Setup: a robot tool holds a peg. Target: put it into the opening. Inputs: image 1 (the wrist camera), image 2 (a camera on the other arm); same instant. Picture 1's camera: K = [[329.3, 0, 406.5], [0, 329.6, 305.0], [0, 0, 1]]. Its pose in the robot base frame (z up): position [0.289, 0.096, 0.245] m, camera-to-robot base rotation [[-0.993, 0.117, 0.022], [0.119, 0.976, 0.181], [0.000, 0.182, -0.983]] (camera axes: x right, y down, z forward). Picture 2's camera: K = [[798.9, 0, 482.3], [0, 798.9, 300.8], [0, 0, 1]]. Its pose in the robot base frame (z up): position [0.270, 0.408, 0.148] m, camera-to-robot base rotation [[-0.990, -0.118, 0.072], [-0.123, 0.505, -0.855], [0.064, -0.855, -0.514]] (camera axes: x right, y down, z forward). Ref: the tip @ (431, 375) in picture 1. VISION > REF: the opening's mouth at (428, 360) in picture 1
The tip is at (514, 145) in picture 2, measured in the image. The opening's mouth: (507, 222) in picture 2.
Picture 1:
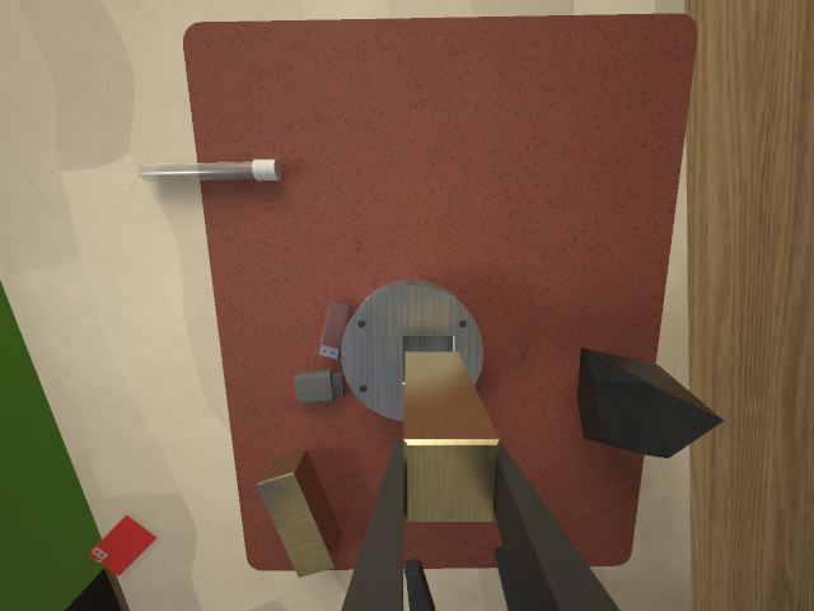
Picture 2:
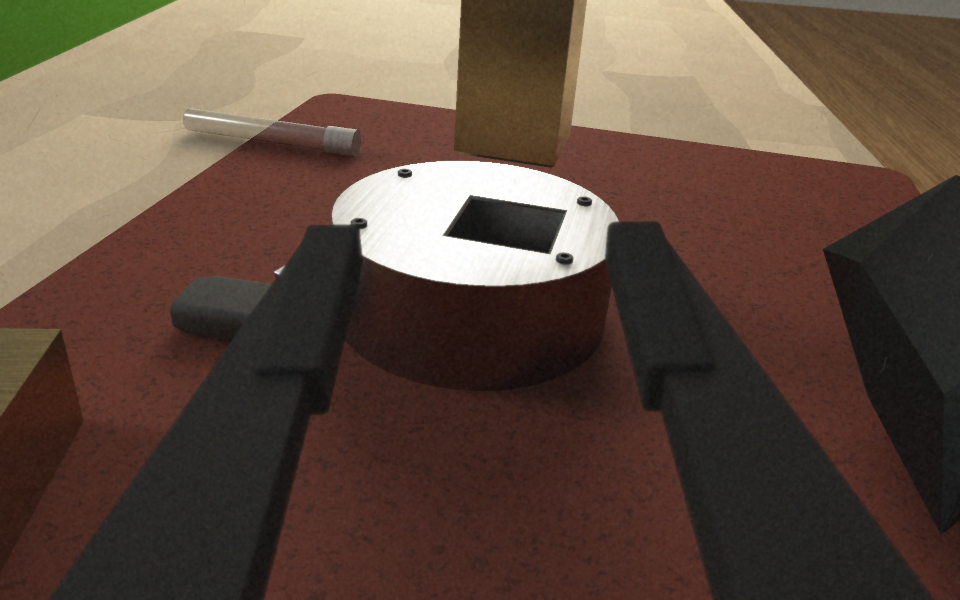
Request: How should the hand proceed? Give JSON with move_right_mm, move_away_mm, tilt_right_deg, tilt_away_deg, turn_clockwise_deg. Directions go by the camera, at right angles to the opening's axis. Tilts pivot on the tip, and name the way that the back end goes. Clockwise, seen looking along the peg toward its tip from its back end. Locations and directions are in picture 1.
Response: {"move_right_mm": 0.0, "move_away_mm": 0.0, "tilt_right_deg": 0, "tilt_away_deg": 0, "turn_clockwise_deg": 0}
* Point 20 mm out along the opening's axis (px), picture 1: (430, 371)
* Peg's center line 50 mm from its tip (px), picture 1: (439, 420)
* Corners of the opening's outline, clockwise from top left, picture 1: (403, 336), (453, 336), (452, 383), (403, 383)
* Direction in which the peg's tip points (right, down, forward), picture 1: [0.00, -0.18, 0.98]
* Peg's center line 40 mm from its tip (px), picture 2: (526, 9)
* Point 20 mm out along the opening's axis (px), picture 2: (512, 164)
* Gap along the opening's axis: 26 mm
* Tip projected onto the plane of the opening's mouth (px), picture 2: (507, 222)
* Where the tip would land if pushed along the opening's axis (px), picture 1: (428, 360)
